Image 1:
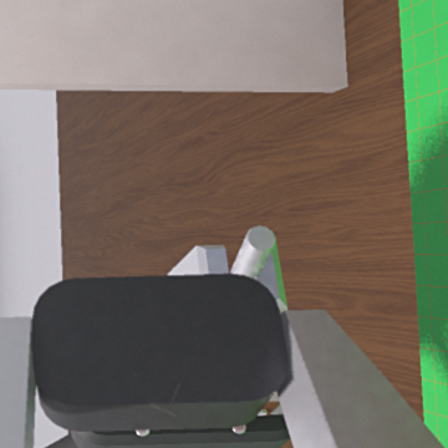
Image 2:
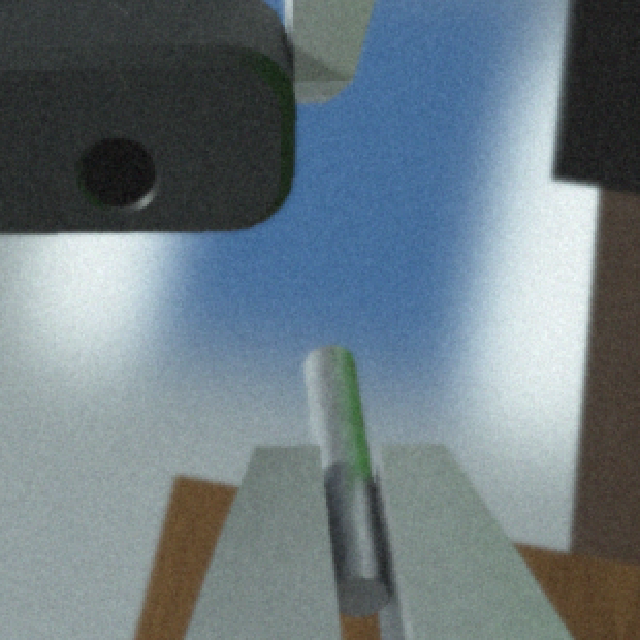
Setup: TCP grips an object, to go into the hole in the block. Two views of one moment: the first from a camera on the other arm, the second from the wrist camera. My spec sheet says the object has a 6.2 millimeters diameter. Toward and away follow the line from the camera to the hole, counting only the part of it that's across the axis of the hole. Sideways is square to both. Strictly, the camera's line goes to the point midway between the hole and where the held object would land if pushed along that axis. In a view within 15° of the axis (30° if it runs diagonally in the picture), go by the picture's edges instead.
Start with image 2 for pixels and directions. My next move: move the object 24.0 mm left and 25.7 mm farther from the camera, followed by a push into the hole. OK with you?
Not yet. That move goes the wrong way. Shift the object 24.0 mm left and 25.7 mm closer to the camera. Then slide it straight in.
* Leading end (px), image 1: (261, 238)
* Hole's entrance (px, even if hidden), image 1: (156, 356)
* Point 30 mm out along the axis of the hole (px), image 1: (145, 398)
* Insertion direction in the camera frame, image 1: [-0.04, -0.49, -0.87]
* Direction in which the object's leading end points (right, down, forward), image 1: [-0.04, -0.46, -0.89]
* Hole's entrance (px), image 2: (118, 176)
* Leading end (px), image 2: (329, 363)
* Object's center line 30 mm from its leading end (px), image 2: (352, 543)
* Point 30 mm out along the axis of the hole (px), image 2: (98, 326)
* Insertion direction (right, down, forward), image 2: [0.02, -0.55, 0.84]
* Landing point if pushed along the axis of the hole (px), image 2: (329, 359)
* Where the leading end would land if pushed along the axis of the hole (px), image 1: (262, 236)
